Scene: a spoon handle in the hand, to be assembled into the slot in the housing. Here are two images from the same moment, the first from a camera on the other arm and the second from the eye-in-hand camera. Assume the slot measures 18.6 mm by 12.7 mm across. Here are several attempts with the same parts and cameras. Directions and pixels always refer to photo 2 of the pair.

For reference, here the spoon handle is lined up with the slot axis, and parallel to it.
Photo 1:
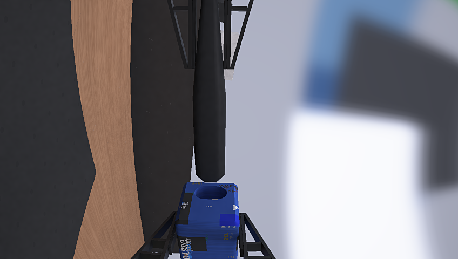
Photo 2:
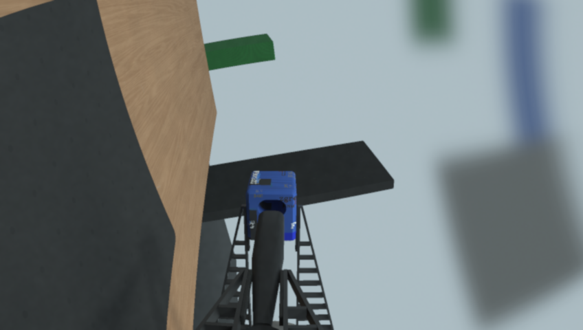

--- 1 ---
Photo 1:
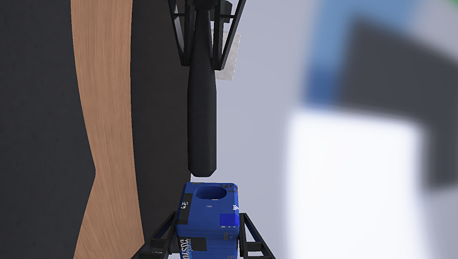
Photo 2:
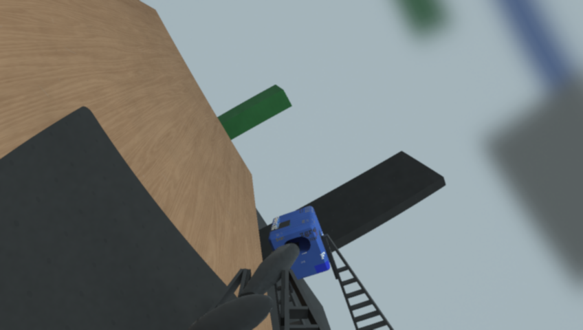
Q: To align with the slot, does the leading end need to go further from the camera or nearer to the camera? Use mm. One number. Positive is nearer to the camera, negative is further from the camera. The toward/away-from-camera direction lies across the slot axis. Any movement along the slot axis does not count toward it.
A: -0.7
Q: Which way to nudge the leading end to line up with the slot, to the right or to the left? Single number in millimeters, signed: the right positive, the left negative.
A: 5.5
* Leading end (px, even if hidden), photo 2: [288, 251]
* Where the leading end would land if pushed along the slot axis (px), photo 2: [288, 244]
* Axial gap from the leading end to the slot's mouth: 9.6 mm

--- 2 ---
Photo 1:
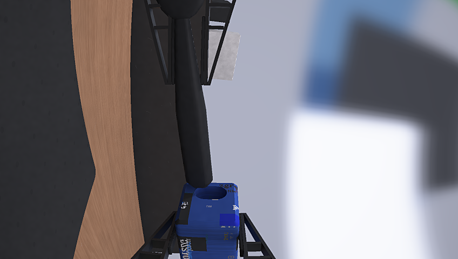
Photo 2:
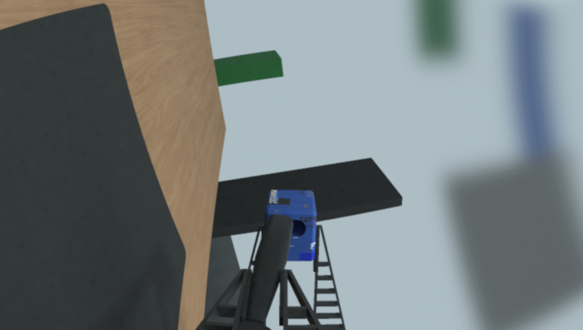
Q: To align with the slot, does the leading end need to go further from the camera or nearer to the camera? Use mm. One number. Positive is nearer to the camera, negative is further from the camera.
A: -6.2
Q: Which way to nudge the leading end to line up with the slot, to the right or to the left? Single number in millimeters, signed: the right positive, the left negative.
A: 6.9
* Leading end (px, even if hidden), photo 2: [281, 219]
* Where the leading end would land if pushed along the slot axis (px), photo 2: [281, 219]
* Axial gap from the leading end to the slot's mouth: 0.5 mm

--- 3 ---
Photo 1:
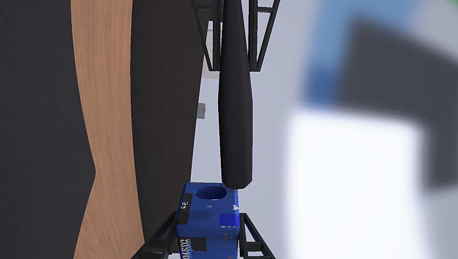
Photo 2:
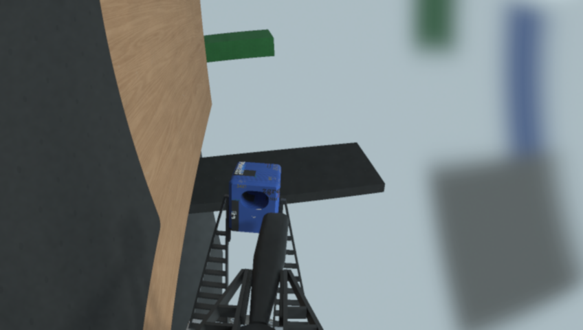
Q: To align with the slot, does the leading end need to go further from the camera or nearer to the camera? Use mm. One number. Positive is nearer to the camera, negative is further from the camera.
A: 5.3
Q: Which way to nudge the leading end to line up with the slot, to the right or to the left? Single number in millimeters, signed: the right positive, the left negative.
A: -15.0
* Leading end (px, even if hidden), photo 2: [276, 217]
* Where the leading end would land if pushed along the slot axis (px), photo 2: [276, 210]
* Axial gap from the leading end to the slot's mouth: 9.3 mm

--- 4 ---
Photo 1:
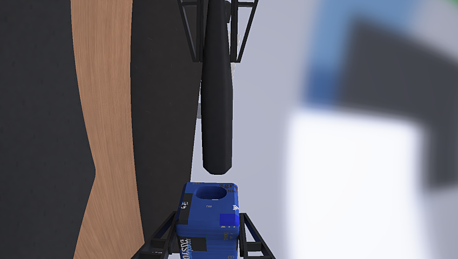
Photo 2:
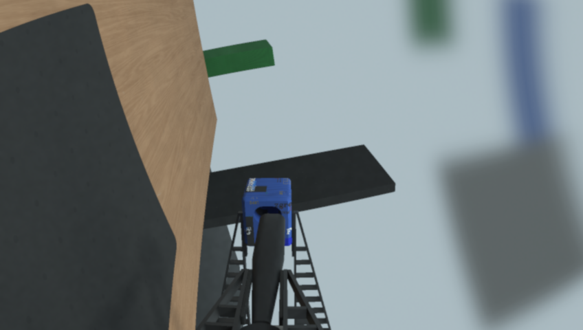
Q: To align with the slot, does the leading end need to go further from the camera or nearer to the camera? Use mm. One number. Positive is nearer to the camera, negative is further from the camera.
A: -4.1
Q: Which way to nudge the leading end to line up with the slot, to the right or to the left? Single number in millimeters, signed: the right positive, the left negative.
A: -3.4
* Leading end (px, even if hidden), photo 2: [272, 218]
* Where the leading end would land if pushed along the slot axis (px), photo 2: [273, 209]
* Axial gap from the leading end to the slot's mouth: 11.8 mm

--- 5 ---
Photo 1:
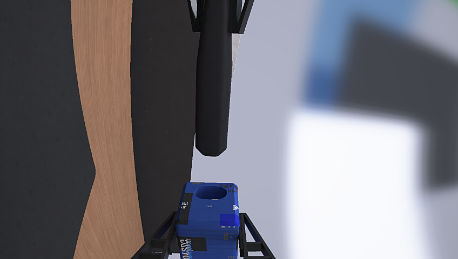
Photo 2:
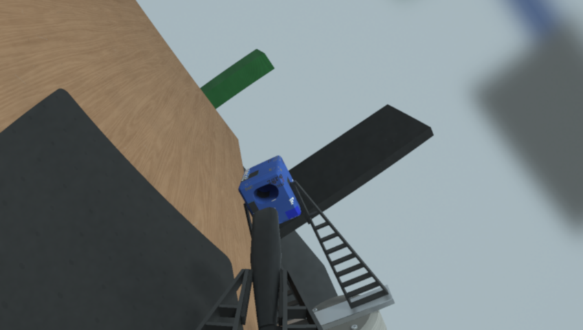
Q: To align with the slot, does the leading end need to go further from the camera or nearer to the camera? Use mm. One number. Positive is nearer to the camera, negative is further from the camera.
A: 1.0
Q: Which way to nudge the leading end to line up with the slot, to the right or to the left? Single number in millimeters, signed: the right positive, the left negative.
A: -1.4
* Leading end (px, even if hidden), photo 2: [265, 212]
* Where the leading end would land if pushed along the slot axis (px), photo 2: [267, 195]
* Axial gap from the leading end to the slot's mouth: 26.5 mm
